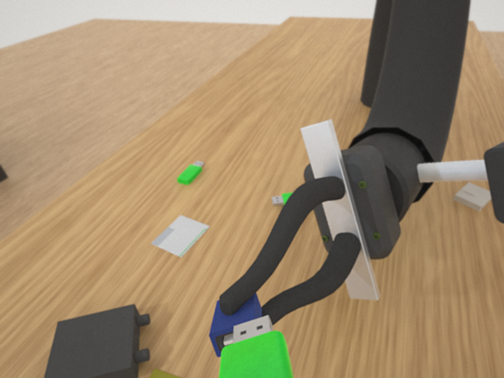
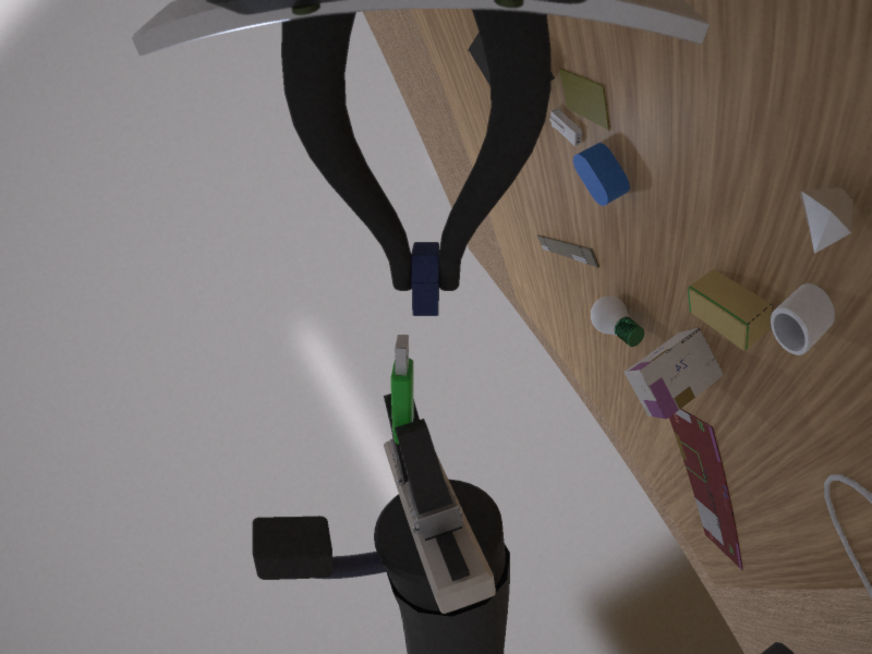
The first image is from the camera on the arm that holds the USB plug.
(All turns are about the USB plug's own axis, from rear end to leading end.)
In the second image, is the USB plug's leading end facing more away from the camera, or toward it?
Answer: toward
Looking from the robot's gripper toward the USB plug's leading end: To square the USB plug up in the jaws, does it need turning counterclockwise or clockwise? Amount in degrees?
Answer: clockwise, 18°
